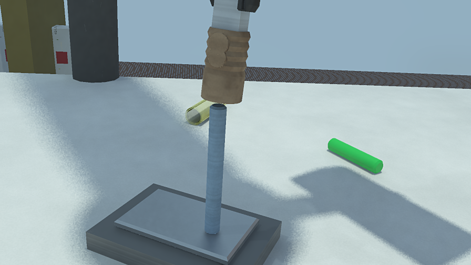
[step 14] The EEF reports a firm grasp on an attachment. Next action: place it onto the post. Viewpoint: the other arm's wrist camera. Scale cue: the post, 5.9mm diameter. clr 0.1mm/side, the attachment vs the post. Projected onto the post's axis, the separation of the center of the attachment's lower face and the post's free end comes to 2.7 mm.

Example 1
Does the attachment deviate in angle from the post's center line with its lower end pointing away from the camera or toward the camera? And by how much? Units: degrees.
toward, 5 deg
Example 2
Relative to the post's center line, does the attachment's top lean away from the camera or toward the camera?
away
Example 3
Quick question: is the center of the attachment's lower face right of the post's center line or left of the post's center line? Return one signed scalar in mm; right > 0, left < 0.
0.9
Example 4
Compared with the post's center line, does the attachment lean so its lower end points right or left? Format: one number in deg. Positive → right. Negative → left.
-4
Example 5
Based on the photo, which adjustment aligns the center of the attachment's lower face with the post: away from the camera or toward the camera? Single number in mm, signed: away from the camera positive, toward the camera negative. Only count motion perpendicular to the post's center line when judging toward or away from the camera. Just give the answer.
1.5
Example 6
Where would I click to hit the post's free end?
(218, 105)
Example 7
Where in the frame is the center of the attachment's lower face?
(221, 99)
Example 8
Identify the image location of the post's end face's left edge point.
(212, 104)
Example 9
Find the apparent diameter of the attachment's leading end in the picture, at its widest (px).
41 px
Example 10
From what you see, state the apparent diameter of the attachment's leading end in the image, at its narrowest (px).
9 px
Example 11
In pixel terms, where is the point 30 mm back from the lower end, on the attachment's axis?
(232, 6)
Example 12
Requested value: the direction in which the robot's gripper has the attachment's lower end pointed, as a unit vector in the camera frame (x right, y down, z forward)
[-0.13, 0.95, 0.29]
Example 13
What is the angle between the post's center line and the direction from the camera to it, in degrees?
72 deg
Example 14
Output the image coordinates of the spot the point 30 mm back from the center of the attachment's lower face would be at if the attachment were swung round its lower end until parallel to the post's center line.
(226, 6)
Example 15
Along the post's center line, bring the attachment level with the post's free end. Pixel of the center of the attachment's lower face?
(220, 106)
